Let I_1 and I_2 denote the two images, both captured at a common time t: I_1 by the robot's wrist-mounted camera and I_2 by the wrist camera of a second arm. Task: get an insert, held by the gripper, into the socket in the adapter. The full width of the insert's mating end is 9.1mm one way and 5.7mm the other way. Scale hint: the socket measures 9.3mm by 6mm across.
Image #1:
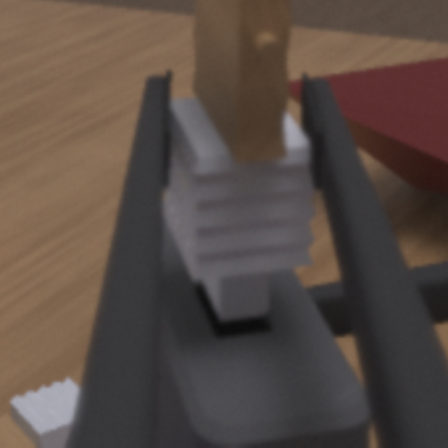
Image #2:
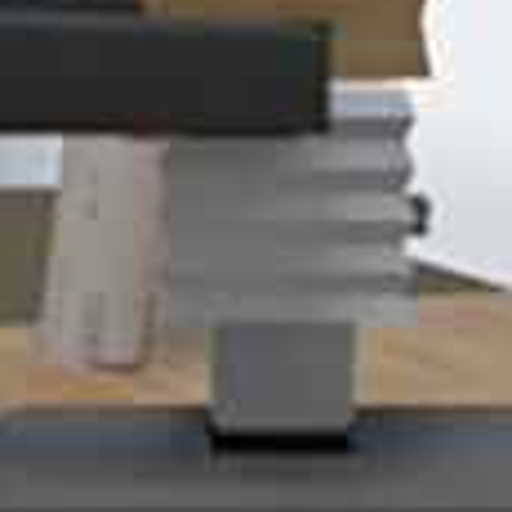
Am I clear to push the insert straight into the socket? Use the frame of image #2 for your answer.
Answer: Yes. It's lined up and straight, so push it straight in.
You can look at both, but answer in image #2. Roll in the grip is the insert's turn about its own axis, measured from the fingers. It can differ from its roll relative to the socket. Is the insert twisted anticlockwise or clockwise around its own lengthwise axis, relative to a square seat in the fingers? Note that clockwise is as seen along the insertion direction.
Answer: anticlockwise
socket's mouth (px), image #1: (232, 307)
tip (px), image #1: (232, 296)
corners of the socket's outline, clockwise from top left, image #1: (197, 287), (245, 281), (269, 329), (218, 335)
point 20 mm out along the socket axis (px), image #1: (237, 149)
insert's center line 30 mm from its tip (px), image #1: (238, 55)
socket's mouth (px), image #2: (280, 438)
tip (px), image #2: (280, 417)
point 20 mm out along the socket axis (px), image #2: (282, 131)
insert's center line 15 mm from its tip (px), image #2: (282, 187)
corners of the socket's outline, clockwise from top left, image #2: (208, 425), (348, 425), (355, 453), (208, 453)
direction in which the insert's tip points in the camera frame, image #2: [0.00, 0.98, 0.21]
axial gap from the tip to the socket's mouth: 1.5 mm
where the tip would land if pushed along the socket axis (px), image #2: (280, 438)
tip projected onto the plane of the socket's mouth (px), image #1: (232, 307)
